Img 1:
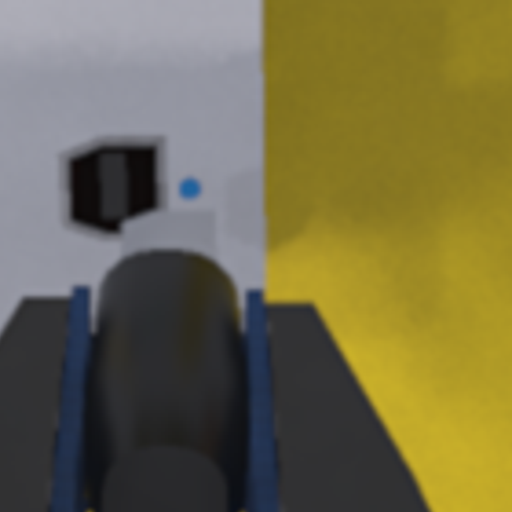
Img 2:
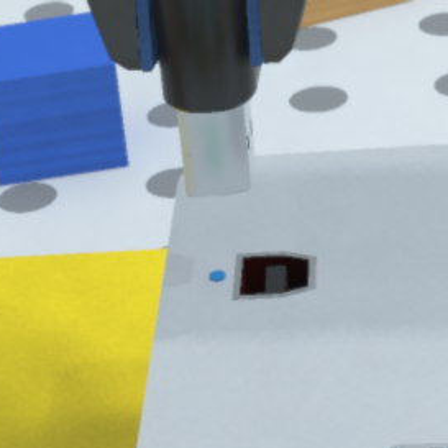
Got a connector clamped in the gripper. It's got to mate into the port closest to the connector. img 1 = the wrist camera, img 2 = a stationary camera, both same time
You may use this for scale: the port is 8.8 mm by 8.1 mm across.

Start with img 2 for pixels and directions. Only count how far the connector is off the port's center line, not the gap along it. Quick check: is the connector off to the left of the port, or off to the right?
It's off to the left.

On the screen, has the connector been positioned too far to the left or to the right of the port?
It has been positioned too far to the left.
